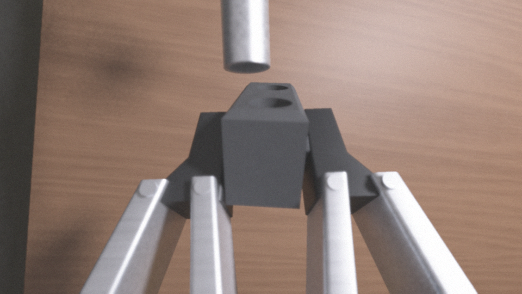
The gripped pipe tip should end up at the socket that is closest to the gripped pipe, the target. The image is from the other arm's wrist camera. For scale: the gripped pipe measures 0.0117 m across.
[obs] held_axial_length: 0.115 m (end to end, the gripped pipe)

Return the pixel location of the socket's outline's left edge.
[248, 101]
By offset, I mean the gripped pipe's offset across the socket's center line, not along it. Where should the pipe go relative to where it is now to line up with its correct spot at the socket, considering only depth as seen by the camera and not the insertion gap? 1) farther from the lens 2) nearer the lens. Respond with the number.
1
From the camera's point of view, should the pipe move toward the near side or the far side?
Toward the far side.
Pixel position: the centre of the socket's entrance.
[270, 102]
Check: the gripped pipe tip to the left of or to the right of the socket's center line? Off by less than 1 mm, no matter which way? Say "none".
left
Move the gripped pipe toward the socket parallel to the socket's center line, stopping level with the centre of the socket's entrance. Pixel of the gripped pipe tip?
[247, 105]
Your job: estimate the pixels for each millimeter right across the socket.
3.5
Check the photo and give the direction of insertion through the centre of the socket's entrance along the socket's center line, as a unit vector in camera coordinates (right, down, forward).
[-0.02, 0.91, 0.41]
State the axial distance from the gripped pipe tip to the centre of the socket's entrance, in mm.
9.5 mm
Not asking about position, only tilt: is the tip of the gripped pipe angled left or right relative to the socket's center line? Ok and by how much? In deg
right, 3 deg
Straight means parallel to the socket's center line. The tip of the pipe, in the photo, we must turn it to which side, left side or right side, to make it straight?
left
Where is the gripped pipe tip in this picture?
[247, 67]
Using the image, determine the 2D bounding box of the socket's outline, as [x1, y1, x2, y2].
[248, 97, 292, 107]
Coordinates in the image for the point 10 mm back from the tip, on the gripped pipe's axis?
[245, 26]
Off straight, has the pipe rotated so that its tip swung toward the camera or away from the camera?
Toward the camera
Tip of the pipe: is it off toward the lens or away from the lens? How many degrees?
Toward the lens, 20°
